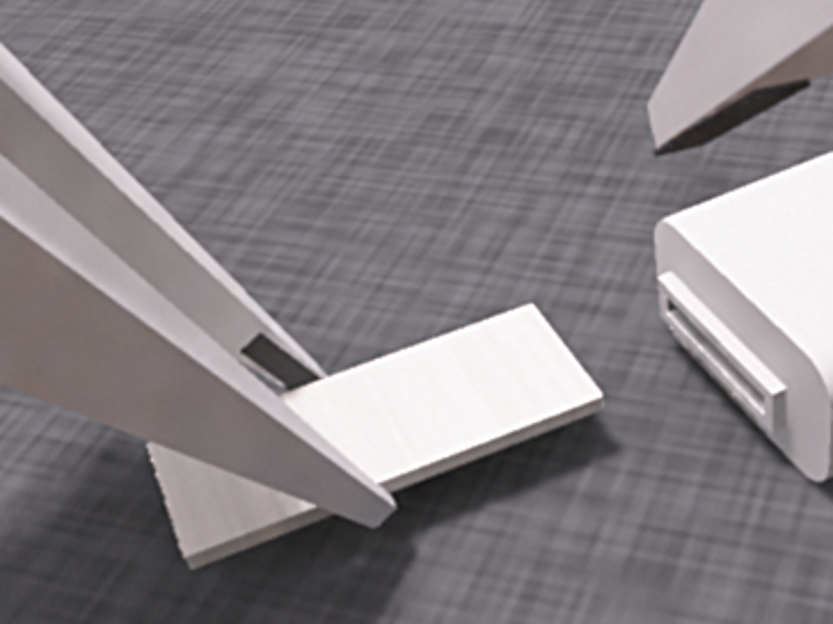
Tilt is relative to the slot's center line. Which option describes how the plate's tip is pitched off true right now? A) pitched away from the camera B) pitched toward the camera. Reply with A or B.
B
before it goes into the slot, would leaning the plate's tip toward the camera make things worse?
yes
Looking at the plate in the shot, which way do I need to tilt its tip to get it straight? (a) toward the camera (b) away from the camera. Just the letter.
b
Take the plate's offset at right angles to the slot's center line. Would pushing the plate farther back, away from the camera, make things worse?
Yes
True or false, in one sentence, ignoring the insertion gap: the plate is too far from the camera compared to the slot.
True, it is too far from the camera.
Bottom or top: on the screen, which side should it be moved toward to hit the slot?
bottom
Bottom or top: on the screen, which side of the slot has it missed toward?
top
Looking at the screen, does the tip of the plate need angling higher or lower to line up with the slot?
Higher
